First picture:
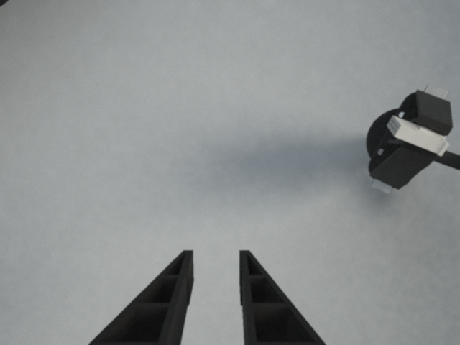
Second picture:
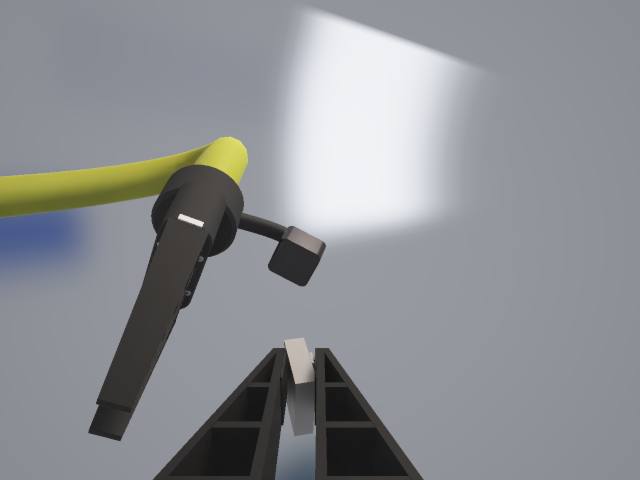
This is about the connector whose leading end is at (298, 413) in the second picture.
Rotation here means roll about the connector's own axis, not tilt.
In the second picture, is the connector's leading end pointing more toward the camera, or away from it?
Away

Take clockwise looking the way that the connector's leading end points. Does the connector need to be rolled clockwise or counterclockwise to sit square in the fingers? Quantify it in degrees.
Clockwise, 14°

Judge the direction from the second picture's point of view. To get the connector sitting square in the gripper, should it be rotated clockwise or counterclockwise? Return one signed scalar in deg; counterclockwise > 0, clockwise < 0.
-14
